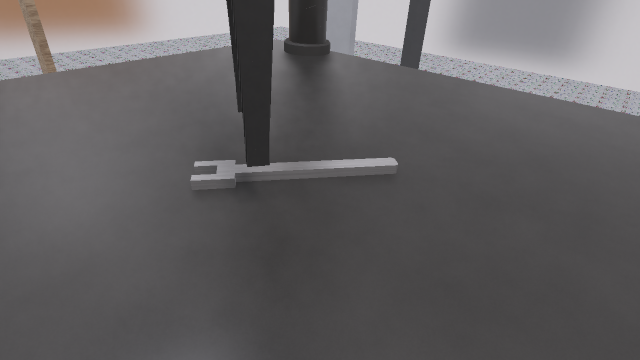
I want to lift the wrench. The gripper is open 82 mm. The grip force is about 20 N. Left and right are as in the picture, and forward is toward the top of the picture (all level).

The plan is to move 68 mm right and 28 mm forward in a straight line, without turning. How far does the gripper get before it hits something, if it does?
All the way
